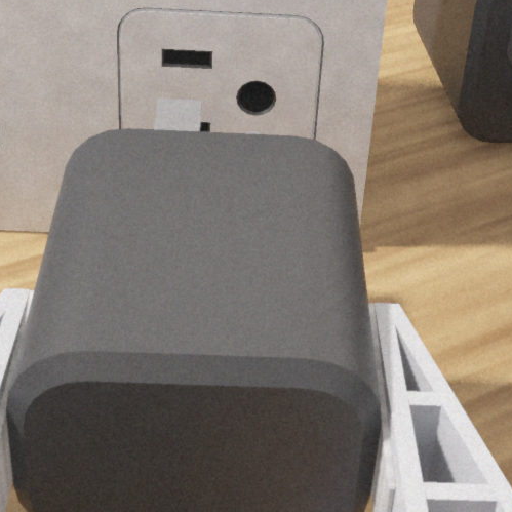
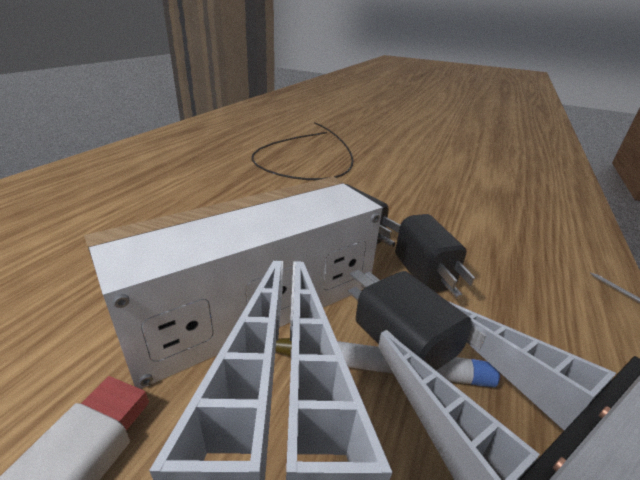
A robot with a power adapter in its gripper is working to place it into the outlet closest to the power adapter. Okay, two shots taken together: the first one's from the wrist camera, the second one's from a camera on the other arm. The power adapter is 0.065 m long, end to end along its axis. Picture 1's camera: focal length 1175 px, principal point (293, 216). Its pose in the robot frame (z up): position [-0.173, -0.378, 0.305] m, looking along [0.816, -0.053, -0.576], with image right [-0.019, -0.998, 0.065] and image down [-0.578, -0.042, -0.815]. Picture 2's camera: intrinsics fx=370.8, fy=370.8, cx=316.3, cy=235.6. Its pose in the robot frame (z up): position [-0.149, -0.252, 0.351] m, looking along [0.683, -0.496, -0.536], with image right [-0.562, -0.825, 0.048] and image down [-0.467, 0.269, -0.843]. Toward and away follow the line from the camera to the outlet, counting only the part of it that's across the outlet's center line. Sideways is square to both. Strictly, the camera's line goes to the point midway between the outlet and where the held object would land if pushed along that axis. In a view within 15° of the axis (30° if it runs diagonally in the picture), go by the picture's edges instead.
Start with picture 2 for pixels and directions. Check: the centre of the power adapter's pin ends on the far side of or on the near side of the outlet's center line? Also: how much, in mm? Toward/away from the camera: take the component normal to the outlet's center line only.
0 mm
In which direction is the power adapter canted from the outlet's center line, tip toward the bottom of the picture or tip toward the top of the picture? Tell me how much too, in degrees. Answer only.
0 degrees
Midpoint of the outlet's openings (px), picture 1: (219, 96)
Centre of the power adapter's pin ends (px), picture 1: (214, 141)
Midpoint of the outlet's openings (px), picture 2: (345, 265)
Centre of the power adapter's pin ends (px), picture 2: (359, 277)
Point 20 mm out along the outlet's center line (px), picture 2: (366, 283)
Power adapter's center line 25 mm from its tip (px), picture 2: (388, 302)
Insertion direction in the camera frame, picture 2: [-0.56, -0.47, 0.68]
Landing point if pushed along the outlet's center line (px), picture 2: (344, 265)
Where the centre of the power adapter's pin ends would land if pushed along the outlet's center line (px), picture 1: (217, 95)
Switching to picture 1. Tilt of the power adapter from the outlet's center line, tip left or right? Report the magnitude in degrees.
0 degrees
